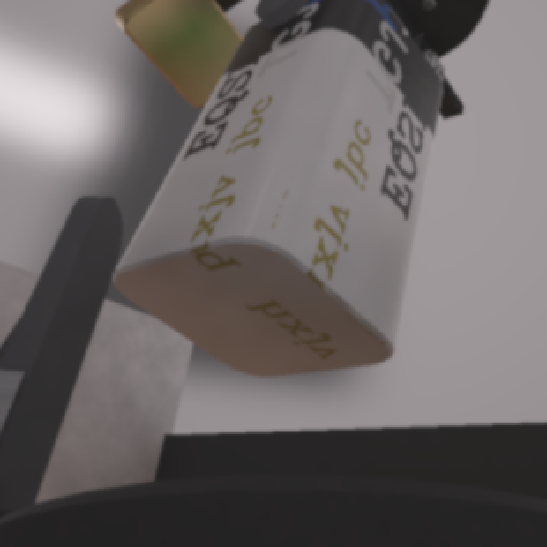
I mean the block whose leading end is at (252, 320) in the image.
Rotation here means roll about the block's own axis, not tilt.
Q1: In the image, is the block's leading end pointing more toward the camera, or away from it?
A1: toward
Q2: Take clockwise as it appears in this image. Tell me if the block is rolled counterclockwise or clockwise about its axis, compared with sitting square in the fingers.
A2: counterclockwise
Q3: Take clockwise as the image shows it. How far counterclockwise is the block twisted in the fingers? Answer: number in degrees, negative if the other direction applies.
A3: 3
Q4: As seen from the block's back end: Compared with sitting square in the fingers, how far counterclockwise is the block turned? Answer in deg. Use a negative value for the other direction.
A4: -3
